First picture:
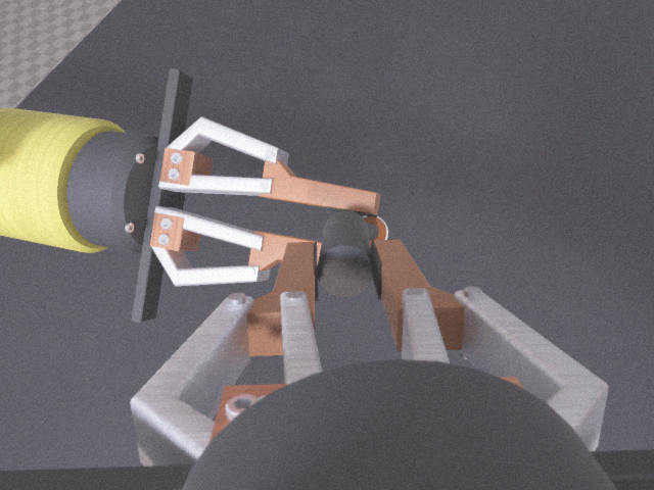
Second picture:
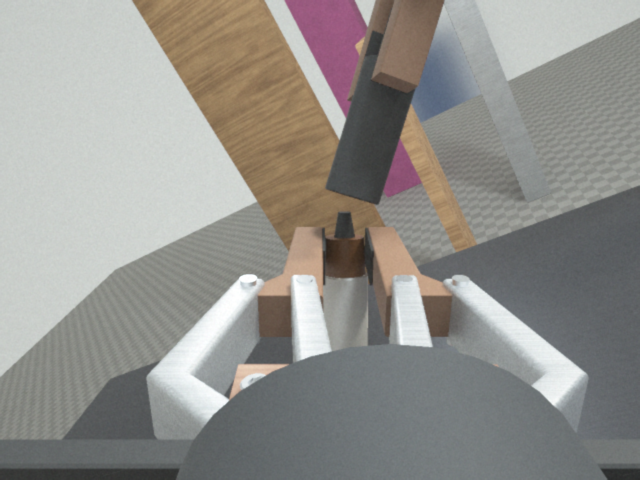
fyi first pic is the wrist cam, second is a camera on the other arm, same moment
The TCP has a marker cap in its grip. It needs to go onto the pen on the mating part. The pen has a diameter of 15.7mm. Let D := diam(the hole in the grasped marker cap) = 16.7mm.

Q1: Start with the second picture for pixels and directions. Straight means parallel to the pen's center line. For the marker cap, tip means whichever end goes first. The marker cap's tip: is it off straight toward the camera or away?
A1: Toward, by 7°.

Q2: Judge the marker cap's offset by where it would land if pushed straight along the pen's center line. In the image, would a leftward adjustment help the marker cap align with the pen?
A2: Yes

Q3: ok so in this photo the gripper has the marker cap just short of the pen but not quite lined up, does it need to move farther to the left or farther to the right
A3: farther to the left

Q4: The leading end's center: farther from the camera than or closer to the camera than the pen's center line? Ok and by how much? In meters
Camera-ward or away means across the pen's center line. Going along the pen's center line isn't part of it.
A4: 0.0100 m closer

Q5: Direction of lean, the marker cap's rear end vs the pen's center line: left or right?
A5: right
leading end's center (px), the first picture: [346, 232]
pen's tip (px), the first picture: [370, 231]
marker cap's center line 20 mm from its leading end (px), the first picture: [345, 247]
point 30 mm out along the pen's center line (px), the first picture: [369, 230]
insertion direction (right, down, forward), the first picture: [0.09, -0.01, 1.00]
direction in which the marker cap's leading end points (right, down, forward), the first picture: [0.05, -0.33, 0.94]
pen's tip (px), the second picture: [344, 212]
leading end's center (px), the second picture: [351, 197]
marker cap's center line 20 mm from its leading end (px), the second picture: [369, 140]
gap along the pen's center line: 0.0065 m
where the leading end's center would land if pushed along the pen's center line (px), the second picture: [351, 215]
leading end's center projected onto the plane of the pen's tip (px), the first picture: [346, 232]

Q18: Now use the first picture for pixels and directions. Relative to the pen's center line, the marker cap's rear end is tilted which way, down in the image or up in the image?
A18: down

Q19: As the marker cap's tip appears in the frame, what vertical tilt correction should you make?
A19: Tip tilted down

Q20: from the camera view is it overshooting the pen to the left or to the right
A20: to the left
